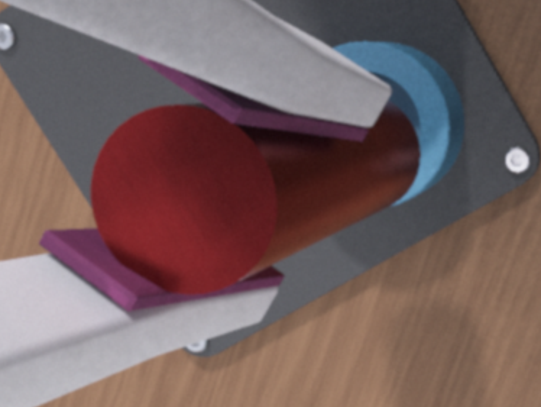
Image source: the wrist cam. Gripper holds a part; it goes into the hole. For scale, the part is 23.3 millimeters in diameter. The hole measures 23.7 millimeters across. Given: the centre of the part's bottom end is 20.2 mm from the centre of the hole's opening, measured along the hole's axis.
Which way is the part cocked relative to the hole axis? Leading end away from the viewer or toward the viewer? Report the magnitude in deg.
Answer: Away, 1 degree
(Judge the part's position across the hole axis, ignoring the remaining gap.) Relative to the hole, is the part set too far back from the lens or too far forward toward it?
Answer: Too far forward toward the lens, 4.7 mm.
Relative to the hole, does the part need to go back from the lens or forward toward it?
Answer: Back from the lens, 4.7 mm.
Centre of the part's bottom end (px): (361, 153)
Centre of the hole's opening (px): (366, 126)
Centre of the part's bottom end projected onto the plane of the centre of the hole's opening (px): (394, 142)
